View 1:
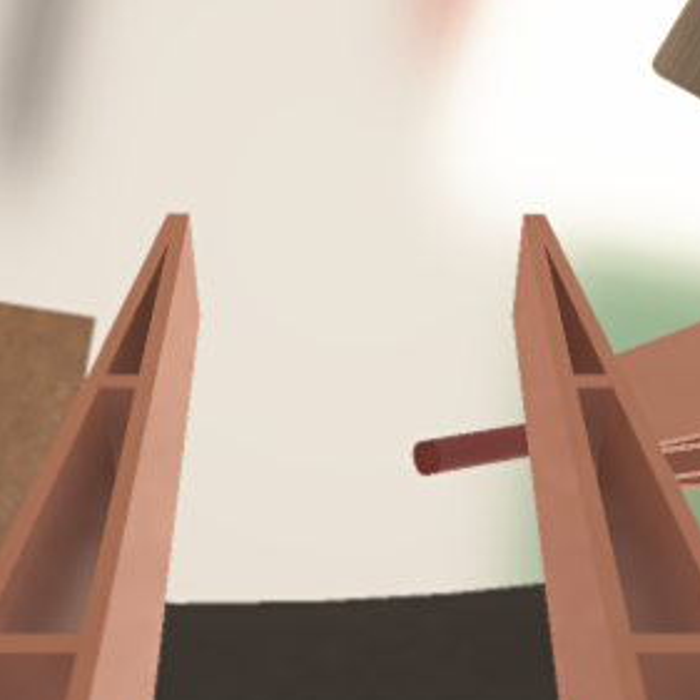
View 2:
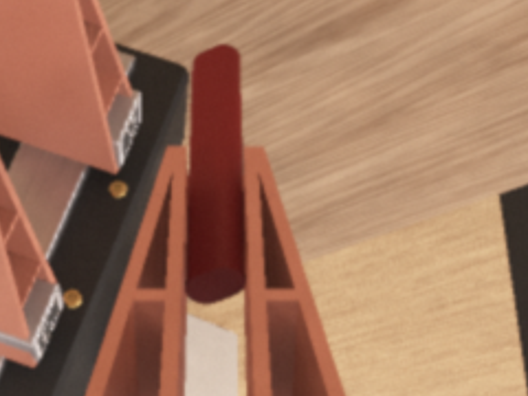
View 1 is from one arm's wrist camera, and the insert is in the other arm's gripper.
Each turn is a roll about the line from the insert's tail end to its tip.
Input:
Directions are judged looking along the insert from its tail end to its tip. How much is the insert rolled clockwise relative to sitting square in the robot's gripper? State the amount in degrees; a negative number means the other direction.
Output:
-29.7
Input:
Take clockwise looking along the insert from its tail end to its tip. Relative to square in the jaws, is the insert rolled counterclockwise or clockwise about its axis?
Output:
counterclockwise
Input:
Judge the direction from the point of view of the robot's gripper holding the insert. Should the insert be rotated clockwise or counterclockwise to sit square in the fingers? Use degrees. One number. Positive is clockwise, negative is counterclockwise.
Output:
29.7
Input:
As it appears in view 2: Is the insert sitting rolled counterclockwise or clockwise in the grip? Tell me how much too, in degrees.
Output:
29.7° counterclockwise
